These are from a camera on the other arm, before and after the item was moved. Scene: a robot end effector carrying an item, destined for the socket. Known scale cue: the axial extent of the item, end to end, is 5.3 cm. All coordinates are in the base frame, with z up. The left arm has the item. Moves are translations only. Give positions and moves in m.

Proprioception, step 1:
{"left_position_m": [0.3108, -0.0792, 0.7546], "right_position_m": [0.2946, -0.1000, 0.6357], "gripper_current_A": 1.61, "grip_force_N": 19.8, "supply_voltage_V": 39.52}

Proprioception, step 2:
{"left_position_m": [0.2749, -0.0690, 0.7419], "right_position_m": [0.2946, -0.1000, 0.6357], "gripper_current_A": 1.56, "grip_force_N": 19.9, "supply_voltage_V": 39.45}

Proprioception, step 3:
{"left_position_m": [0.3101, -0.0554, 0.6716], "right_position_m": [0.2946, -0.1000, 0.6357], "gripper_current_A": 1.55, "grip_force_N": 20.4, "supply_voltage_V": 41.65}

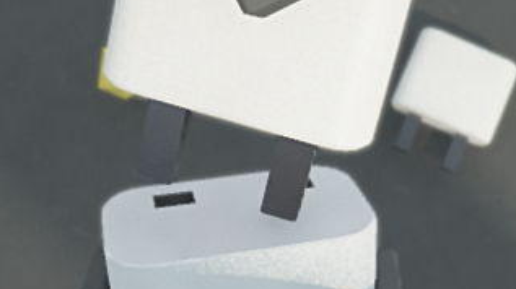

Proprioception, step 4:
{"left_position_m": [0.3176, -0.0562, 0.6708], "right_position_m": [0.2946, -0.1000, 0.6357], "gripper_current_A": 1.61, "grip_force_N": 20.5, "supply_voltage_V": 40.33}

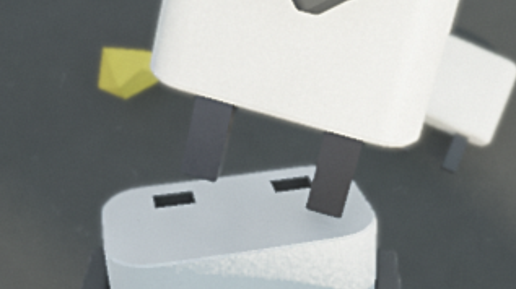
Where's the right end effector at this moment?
[0.2946, -0.1000, 0.6357]
